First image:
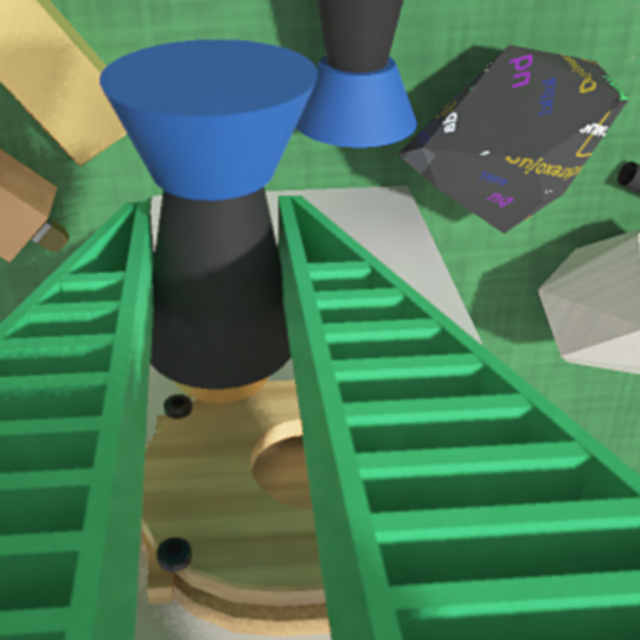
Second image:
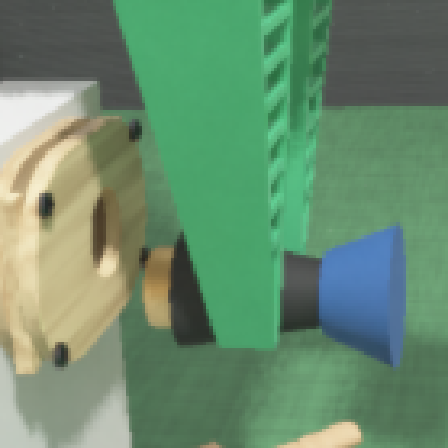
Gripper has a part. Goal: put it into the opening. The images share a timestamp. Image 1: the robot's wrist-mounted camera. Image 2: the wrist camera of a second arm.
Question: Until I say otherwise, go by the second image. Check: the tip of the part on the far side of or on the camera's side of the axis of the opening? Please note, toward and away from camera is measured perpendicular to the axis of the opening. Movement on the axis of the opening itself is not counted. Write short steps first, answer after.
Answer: The second image: tip at (155, 286), opening at (106, 231)
The first image: tip at (221, 369), opening at (309, 461)
Let g be the gap along the axis, d the offset away from the second image's camera, and s the offset downward in the second image
s ≈ 9.9 mm
In the second image it looks 9.7 mm out along the axis: 0.94 g + 0.34 d - 0.01 s = 9.7
In the first image it looks -13.7 mm across the axis (right is positive): -0.98 d + 0.22 s = -13.7
Solving: g = 4.6 mm, d = 16.2 mm
Final answer: Far side
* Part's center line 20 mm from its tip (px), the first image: (216, 257)
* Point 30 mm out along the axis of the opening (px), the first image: (315, 282)
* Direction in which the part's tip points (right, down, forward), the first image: [0.01, 0.86, 0.52]
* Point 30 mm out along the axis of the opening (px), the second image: (267, 236)
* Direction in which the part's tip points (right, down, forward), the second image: [-0.96, -0.01, 0.27]
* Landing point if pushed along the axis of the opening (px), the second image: (133, 285)
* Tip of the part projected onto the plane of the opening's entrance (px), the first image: (222, 391)
